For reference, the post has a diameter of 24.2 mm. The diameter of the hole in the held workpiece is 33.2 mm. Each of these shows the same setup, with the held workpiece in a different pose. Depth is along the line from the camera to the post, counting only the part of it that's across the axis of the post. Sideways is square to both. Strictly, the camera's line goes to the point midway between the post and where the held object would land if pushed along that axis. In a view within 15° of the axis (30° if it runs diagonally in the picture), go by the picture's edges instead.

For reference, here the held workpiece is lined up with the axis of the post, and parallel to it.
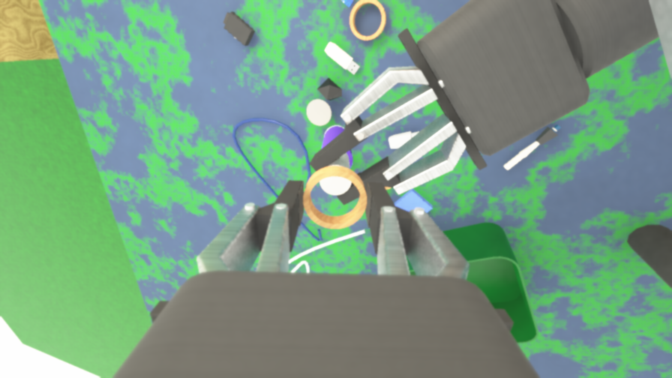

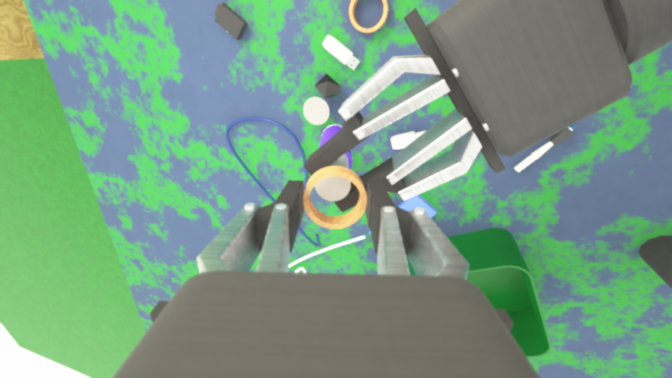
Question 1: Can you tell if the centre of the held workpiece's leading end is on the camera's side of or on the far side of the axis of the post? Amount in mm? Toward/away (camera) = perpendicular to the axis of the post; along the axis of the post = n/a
Far side, 6 mm
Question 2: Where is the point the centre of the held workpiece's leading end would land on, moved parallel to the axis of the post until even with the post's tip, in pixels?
x=335, y=192
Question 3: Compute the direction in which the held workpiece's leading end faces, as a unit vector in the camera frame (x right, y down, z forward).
[-0.01, -0.38, 0.93]

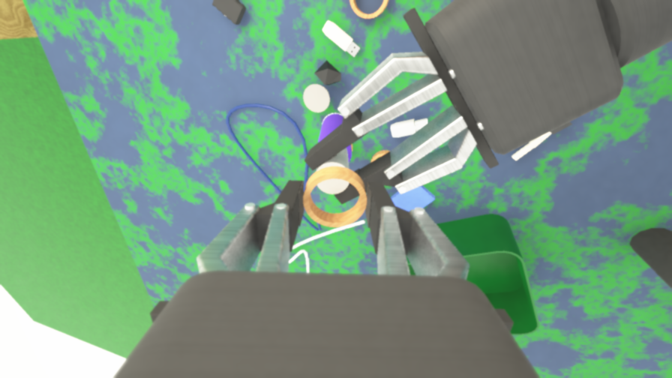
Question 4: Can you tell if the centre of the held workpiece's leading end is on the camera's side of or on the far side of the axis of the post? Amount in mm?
Far side, 5 mm
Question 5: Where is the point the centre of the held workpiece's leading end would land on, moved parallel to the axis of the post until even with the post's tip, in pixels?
x=335, y=185
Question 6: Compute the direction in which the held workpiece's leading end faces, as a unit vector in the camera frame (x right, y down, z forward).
[0.01, -0.50, 0.87]

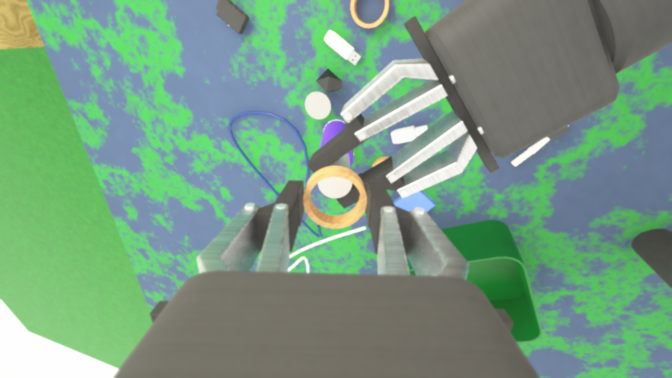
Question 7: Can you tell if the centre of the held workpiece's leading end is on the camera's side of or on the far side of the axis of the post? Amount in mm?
Far side, 3 mm
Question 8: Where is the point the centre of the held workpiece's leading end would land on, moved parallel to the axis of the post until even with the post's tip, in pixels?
x=335, y=186
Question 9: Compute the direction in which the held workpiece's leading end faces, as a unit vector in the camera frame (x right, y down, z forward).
[0.01, -0.41, 0.91]

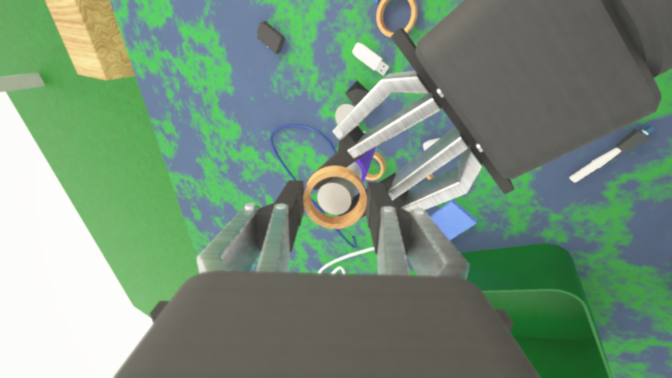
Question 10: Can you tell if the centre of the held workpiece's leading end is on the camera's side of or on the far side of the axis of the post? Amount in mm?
Camera's side, 7 mm
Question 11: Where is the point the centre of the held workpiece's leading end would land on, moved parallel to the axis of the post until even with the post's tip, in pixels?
x=337, y=190
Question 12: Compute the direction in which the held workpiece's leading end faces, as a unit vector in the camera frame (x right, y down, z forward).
[0.01, -0.38, 0.93]

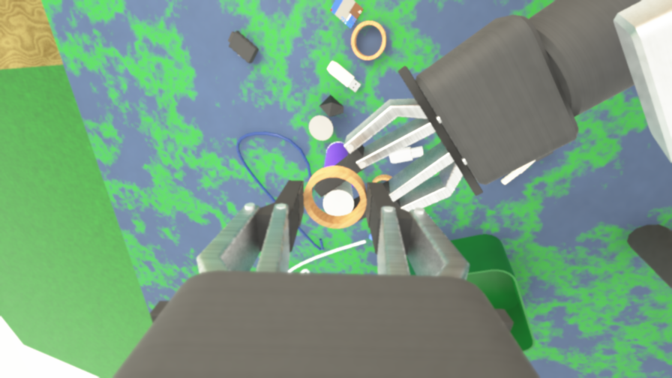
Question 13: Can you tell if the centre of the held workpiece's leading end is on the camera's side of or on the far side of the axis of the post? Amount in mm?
Camera's side, 21 mm
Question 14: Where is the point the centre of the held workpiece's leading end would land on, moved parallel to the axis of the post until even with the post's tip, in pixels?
x=336, y=179
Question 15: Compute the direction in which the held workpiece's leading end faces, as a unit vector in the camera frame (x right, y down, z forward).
[0.11, -0.42, 0.90]

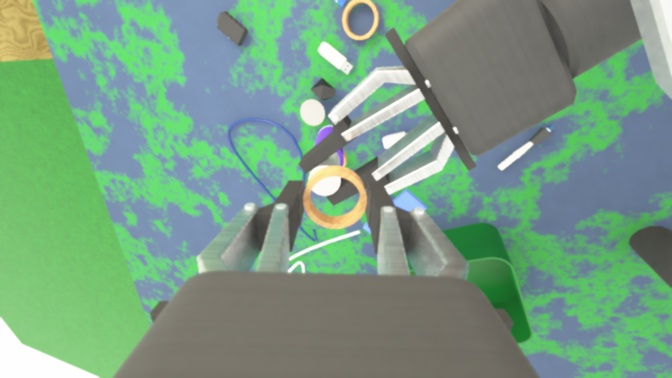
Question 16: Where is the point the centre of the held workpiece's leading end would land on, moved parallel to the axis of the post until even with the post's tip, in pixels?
x=335, y=181
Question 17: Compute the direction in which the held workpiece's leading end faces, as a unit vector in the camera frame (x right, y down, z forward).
[0.01, -0.38, 0.93]
